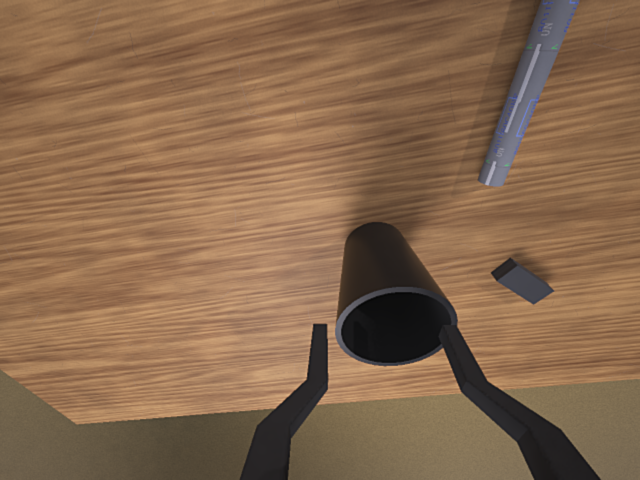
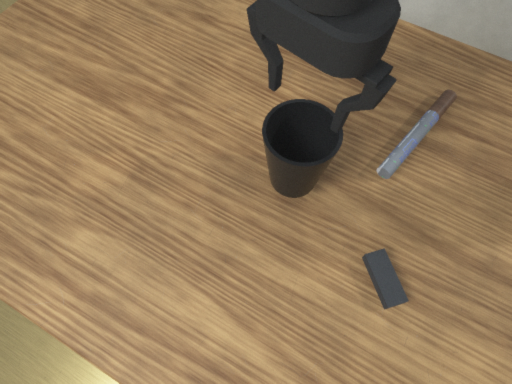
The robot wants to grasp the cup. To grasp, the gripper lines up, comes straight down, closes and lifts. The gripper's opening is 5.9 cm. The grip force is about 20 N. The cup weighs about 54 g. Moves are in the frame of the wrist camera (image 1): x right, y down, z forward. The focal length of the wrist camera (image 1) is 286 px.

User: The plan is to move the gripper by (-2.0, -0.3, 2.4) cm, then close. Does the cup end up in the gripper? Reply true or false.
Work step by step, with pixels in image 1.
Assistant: Open fingertips: (293, 311) and (390, 313)
Their height above the table: 7.4 cm
Way in: clear.
The fingers overlap it by 1.0 cm from their tips.
Width at the pads: 0.5 cm
Once gripped, the pads press on it about 5° from head-on.
Weight: about 54 g
Center of mass: (382, 280), 3.2 cm horizontally from the middle of where it's gripped
The pads can hold that.
Answer: true
